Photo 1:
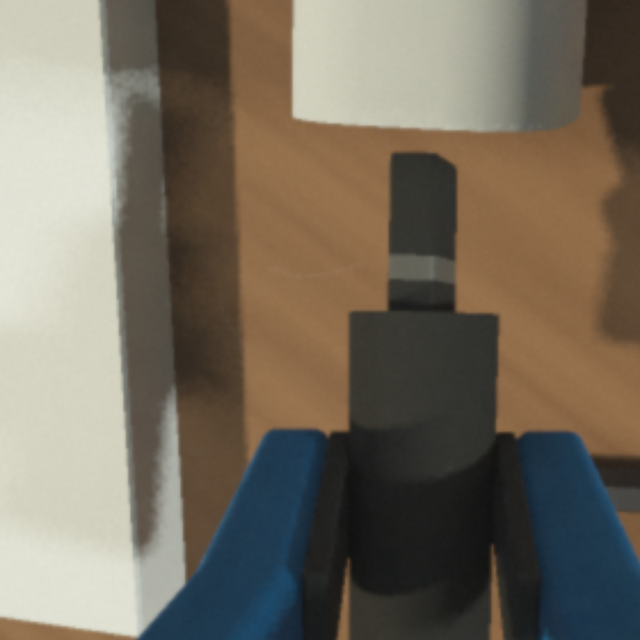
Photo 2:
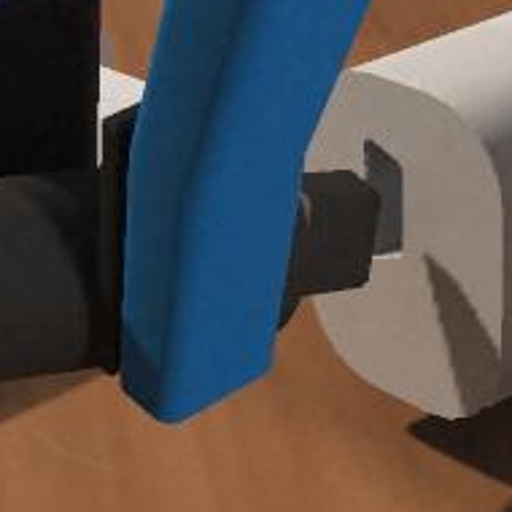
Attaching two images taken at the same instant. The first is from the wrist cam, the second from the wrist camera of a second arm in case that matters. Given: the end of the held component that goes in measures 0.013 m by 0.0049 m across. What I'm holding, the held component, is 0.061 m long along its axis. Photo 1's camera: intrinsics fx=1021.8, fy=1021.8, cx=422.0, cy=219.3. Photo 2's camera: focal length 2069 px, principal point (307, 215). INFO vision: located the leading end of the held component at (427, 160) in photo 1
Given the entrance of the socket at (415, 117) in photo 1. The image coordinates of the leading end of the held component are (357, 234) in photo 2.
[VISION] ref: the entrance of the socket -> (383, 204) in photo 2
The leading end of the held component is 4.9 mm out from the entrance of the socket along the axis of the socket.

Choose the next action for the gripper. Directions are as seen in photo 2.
Tilt the held component's rear end 10.1° toward the bottom of the picture and 12.6° away from the viewer, pivoting on its tip. Move the held component 0.2 cm toward the top of the picture. Then push it straight in.
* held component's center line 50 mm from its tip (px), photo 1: (420, 620)
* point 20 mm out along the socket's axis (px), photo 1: (409, 292)
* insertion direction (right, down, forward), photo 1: [0.03, -0.98, -0.17]
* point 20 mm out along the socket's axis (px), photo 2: (239, 264)
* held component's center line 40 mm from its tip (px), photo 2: (70, 270)
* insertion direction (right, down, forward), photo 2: [0.74, -0.30, 0.61]
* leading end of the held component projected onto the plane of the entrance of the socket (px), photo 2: (391, 219)
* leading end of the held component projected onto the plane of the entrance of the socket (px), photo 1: (428, 116)
